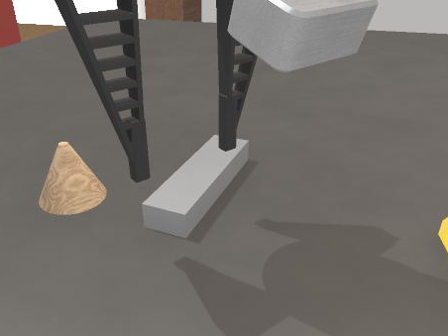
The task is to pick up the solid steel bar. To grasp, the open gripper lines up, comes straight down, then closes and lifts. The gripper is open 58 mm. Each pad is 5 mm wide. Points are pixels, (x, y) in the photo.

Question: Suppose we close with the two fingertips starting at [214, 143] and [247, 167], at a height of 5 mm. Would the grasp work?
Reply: No.
